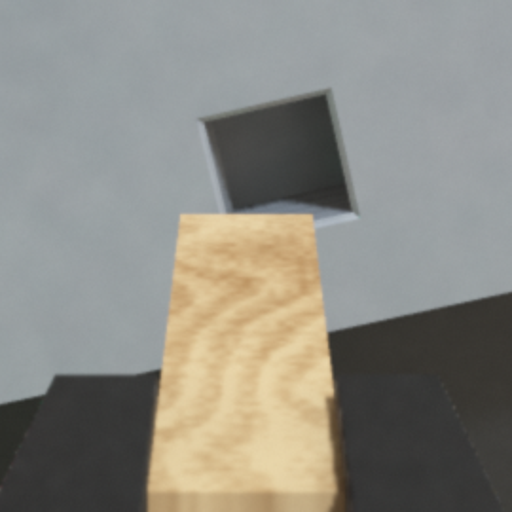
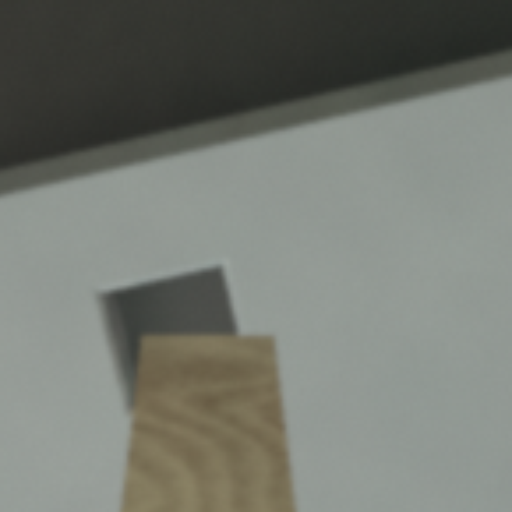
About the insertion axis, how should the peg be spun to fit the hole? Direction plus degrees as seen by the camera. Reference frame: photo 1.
CCW 13.2°
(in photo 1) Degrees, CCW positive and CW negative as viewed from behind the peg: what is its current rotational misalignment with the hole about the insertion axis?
-13.2°
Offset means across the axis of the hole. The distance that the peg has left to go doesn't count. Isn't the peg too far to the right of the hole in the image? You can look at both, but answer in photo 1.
No
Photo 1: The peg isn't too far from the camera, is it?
Yes, it is.
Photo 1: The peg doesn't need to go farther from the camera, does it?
No, it doesn't.
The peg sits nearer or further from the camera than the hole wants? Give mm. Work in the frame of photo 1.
Further, 2.1 mm.
